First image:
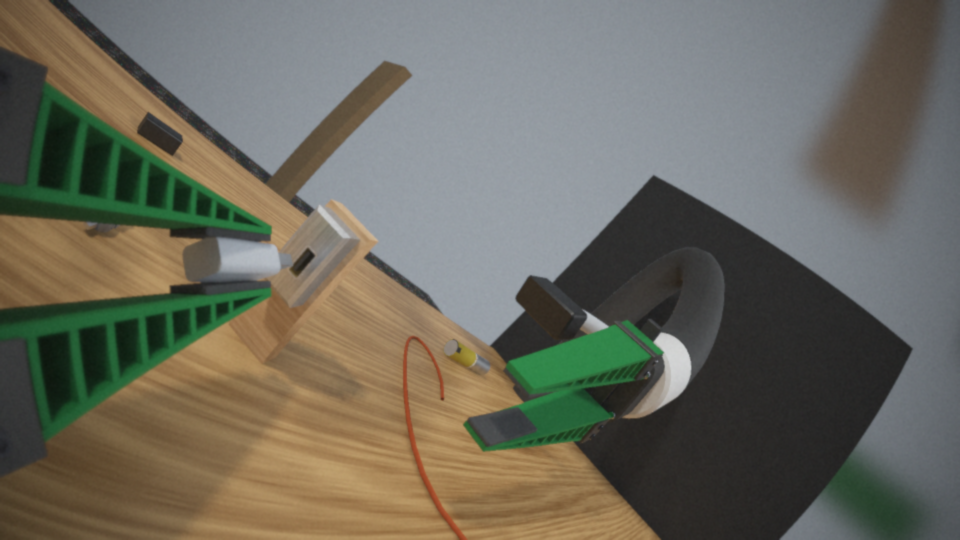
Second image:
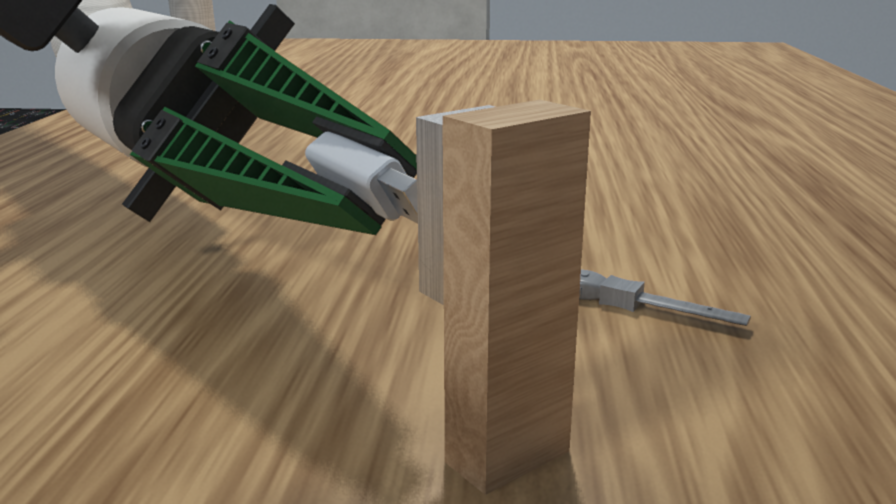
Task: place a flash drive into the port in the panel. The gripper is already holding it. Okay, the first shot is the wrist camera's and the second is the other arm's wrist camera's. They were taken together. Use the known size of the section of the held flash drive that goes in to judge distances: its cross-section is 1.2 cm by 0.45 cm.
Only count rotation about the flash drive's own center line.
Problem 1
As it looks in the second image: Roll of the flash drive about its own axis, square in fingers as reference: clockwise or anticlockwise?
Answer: clockwise

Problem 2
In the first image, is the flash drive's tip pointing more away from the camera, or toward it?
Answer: away

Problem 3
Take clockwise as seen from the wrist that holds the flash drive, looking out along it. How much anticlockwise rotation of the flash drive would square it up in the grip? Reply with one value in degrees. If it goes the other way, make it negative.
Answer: -15.1
